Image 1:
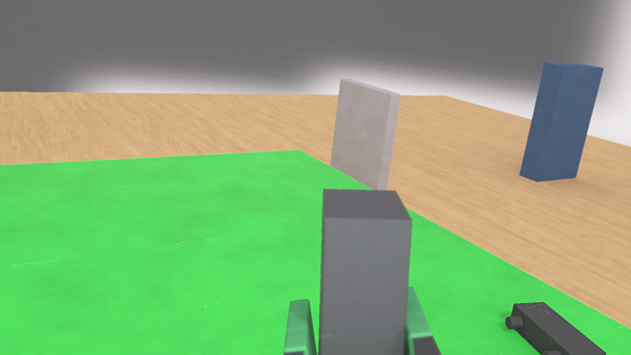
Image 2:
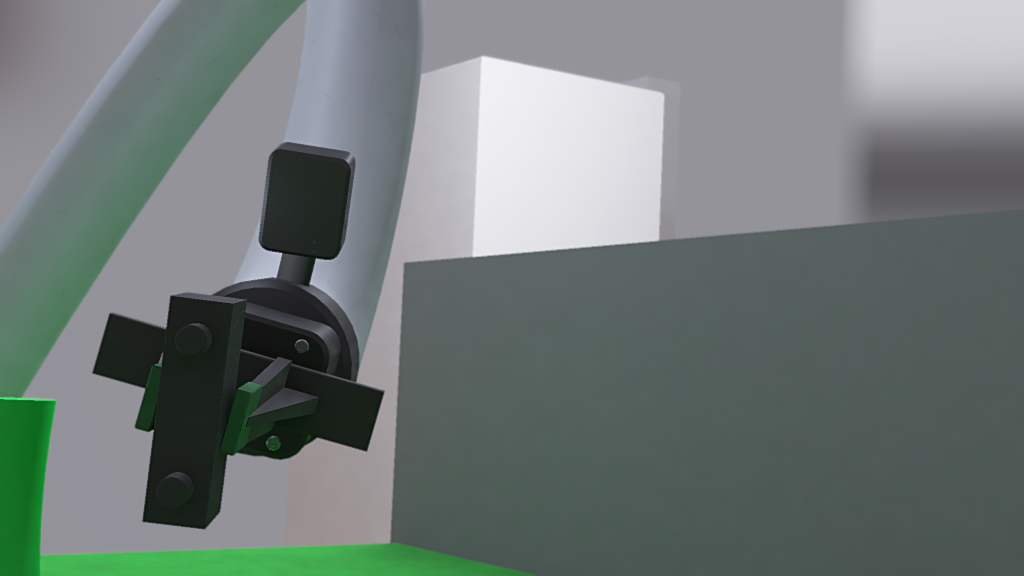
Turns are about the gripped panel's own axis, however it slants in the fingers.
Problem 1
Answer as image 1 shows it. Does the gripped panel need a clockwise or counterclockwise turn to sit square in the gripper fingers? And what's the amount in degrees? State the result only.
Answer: counterclockwise, 9 degrees
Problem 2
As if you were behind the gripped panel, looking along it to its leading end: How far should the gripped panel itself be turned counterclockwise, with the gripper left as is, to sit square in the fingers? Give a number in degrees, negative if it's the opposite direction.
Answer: 9
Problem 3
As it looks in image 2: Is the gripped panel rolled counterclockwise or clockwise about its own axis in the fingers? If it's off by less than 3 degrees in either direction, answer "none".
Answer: counterclockwise
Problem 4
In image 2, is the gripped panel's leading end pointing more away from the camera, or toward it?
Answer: toward
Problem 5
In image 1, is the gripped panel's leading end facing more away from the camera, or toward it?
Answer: away
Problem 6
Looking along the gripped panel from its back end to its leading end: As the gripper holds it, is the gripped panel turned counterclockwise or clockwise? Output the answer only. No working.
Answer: clockwise
